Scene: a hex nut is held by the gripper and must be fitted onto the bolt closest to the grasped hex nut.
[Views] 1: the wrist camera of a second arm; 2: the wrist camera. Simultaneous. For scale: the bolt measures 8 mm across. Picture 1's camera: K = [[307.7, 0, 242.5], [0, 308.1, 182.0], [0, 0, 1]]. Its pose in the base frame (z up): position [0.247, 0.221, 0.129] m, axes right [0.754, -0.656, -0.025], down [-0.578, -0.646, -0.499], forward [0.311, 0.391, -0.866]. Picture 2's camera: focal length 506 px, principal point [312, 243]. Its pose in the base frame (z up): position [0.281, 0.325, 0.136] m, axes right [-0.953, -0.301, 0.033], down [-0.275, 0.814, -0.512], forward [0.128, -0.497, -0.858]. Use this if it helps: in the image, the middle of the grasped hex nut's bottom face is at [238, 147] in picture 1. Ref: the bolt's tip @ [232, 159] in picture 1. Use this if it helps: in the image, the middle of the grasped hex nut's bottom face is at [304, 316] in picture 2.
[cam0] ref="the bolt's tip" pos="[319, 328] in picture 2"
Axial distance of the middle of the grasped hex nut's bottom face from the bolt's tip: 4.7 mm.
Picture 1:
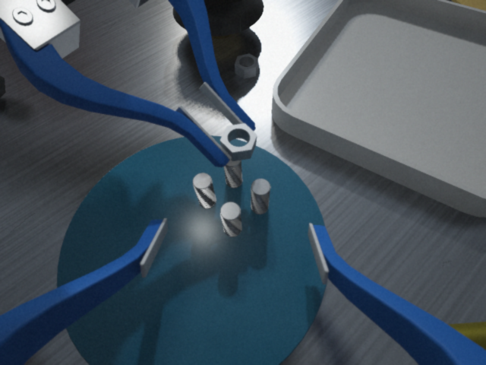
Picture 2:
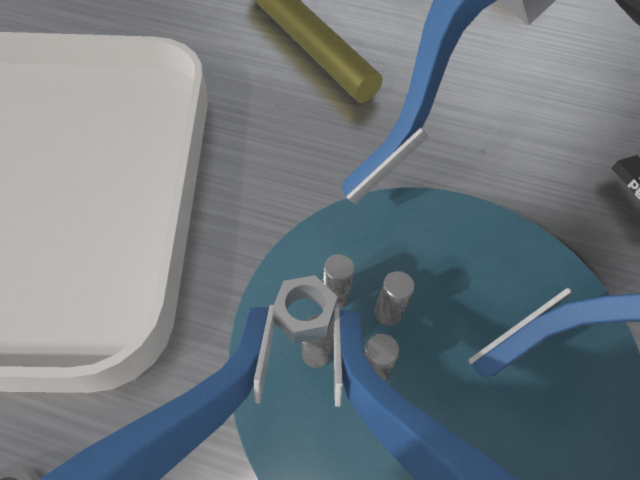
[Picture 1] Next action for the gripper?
Swing the hex nut's upper end 2° left, pivoting on its leading end. Shift the hex nut 3 mm left and 2 mm to the near side. Then slide it straight on.
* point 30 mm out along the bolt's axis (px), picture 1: [227, 108]
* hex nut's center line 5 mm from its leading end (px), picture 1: [238, 140]
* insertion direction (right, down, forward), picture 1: [0.03, 0.50, 0.87]
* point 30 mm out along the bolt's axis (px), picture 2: [326, 270]
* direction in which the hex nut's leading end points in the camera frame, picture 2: [-0.03, 0.56, 0.83]
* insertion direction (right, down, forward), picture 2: [-0.03, 0.51, 0.86]
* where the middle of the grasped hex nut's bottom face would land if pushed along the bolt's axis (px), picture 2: [304, 323]
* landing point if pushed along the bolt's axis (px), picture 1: [239, 154]
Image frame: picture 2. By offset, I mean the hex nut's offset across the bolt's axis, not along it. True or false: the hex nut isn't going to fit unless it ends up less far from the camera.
True
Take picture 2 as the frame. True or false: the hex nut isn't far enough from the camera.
False
